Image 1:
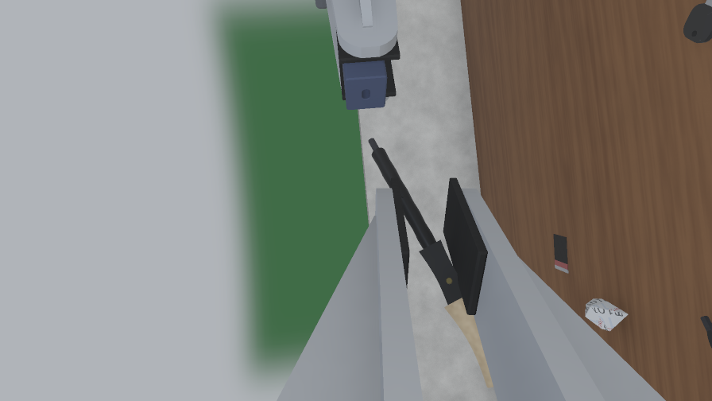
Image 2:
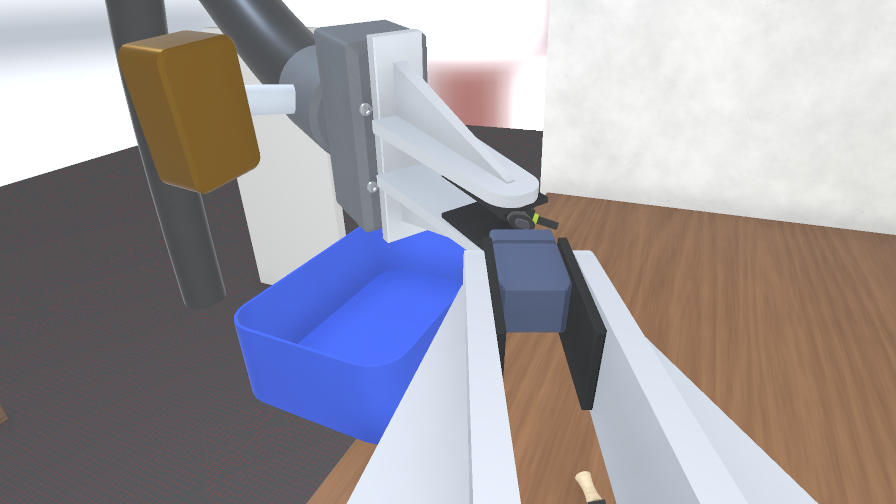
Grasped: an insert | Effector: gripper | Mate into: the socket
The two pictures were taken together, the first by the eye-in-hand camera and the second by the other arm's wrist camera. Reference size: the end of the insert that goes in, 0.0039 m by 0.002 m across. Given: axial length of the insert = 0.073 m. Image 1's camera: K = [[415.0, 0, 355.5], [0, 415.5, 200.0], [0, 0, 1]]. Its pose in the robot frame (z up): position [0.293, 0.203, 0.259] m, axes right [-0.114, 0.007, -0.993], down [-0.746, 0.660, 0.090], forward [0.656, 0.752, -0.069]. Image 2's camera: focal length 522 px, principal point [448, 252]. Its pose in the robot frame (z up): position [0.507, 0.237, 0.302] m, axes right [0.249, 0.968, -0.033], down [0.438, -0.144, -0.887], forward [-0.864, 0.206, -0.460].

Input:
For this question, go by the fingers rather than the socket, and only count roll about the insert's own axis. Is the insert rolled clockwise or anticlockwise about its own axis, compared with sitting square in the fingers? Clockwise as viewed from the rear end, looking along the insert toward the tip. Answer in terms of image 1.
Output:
Anticlockwise

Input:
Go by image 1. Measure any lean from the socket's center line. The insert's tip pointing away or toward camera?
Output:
toward

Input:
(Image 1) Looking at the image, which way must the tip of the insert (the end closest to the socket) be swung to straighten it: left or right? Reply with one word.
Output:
right

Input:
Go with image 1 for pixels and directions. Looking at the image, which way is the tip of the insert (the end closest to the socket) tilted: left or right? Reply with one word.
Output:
left

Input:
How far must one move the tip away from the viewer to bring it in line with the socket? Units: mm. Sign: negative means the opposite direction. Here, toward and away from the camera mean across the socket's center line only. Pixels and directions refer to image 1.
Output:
-2.9

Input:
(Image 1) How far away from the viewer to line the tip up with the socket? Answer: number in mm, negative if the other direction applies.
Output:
-2.9

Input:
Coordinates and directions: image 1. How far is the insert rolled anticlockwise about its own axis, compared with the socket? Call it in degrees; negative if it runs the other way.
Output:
+17

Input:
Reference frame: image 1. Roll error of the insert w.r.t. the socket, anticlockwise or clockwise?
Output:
Anticlockwise
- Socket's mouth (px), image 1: [366, 94]
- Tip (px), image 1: [371, 141]
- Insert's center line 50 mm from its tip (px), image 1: [455, 291]
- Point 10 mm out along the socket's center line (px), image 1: [369, 120]
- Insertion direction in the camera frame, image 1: [-0.09, -0.89, 0.45]
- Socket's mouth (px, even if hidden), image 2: [519, 252]
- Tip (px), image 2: [522, 224]
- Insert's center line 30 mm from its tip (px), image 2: [517, 215]
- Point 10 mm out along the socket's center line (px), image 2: [514, 233]
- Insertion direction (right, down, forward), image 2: [0.00, 0.48, -0.88]
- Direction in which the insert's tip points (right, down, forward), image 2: [-0.08, 0.15, -0.99]
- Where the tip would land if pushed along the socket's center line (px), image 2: [531, 253]
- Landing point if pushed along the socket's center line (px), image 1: [366, 100]
